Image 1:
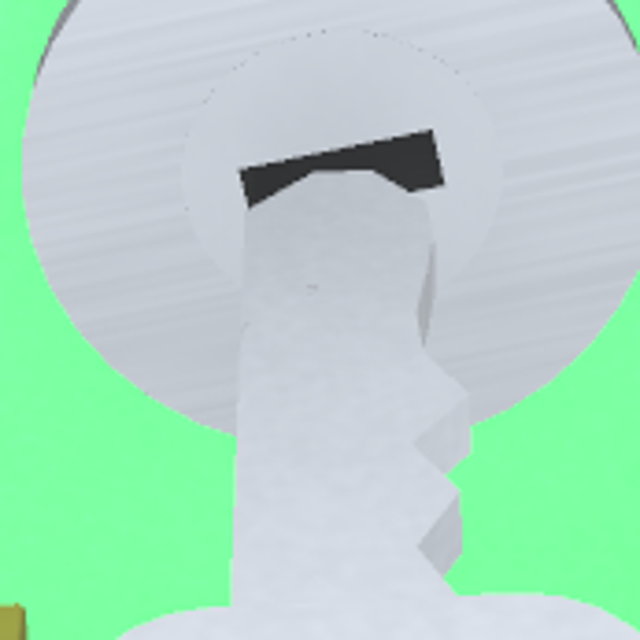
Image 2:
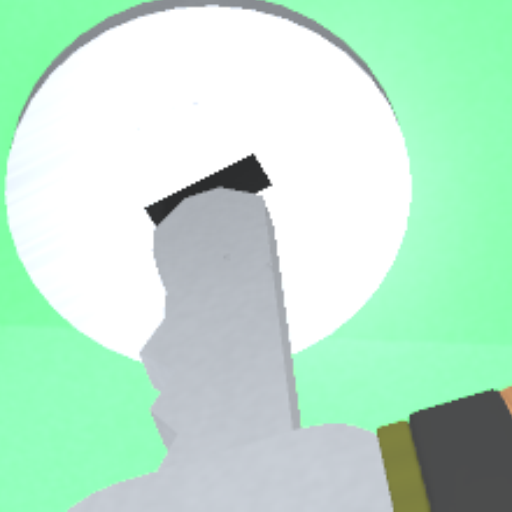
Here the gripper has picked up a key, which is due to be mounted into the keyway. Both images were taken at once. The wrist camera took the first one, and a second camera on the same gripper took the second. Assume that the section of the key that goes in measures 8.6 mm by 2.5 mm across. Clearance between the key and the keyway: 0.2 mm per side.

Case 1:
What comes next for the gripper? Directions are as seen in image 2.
Turn the key 10° counterclockwise, as seen from its rear end. Then push it straight in.
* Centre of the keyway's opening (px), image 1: x=341, y=177
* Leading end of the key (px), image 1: x=343, y=196
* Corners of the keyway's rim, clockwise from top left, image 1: x=238, y=168, x=432, y=128, x=445, y=185, x=252, y=224
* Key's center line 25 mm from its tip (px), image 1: x=363, y=588
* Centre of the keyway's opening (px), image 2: x=208, y=196
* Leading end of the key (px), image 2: x=208, y=207
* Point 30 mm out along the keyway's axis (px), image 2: x=221, y=493
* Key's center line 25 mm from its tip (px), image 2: x=219, y=447
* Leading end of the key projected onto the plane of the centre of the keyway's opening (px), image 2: x=207, y=196
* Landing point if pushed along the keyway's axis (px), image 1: x=342, y=177
